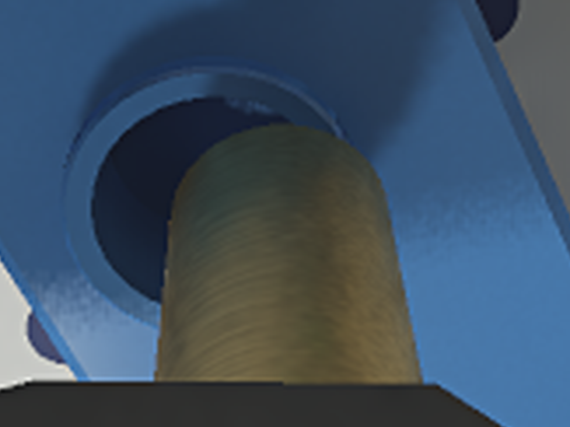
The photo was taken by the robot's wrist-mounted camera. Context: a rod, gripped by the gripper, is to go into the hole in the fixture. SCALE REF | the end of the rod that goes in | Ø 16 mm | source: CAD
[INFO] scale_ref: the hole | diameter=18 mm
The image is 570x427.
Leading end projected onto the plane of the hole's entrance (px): (279, 203)
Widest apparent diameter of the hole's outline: 242 px
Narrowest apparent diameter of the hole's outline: 215 px
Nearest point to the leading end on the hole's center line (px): (213, 225)
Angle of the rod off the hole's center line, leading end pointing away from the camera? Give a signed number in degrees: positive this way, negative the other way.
-5
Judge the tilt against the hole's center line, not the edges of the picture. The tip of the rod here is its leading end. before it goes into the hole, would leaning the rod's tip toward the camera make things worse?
yes
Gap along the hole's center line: 3 mm
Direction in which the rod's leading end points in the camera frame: [-0.16, -0.39, 0.91]
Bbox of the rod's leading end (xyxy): [171, 124, 388, 311]
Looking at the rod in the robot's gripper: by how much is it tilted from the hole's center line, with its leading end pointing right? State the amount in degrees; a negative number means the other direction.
1
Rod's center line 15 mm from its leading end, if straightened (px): (291, 324)
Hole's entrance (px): (214, 208)
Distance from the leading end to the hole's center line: 5 mm
